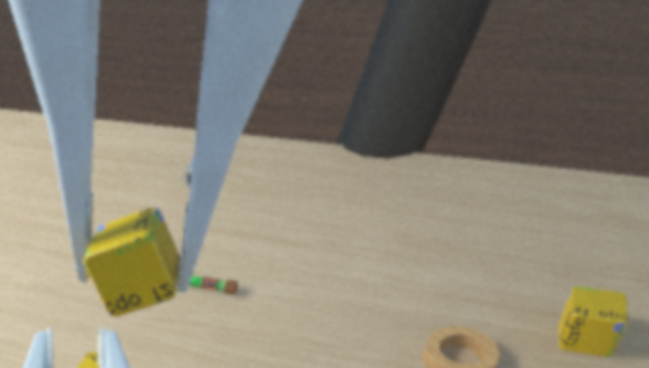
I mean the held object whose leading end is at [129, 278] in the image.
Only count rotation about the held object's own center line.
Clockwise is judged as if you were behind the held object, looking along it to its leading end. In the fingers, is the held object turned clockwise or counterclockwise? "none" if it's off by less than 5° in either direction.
Clockwise
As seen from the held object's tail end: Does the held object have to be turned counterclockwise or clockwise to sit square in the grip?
Counterclockwise
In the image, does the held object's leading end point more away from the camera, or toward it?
Toward
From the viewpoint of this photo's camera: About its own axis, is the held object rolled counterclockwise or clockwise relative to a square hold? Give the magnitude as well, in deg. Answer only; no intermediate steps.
Counterclockwise, 26.8°
